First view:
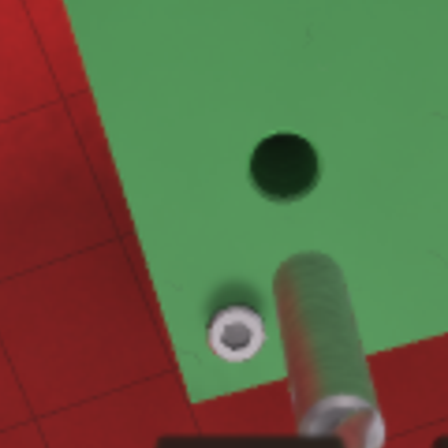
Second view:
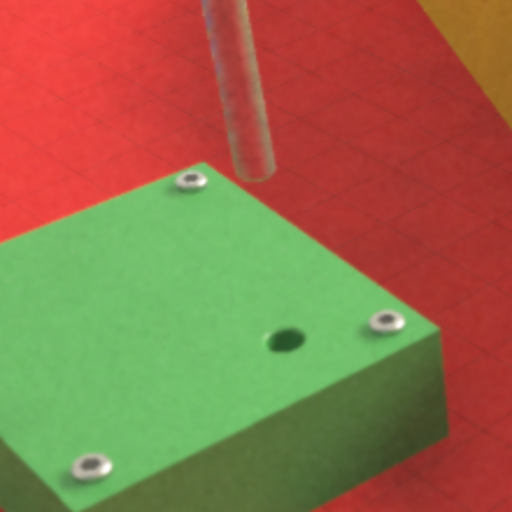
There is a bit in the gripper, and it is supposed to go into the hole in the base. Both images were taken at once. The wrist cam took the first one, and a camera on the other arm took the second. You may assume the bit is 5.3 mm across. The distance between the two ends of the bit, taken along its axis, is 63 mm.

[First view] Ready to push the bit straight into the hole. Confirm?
Yes. It's lined up and straight, so push it straight in.
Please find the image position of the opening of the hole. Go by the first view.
[284, 166]
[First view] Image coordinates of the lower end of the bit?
[308, 283]
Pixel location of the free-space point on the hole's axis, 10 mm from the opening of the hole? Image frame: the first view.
[292, 205]
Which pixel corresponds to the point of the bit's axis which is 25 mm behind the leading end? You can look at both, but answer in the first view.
[337, 415]
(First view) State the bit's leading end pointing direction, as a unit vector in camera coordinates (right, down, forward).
[0.00, -0.40, 0.92]
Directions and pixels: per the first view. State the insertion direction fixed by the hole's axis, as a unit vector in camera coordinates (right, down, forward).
[0.00, -0.41, 0.91]
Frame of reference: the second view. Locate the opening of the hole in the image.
[284, 339]
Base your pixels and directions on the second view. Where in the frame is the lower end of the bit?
[256, 173]
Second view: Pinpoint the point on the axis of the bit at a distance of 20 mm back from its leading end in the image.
[229, 34]
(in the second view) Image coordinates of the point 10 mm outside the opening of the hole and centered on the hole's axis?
[274, 282]
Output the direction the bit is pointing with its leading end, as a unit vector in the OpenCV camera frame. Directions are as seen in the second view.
[0.02, 0.75, 0.66]
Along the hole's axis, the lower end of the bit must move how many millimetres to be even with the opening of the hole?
27 mm
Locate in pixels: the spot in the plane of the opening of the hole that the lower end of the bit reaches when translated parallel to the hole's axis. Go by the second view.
[284, 339]
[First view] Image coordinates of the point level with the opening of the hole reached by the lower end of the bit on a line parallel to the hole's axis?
[284, 166]
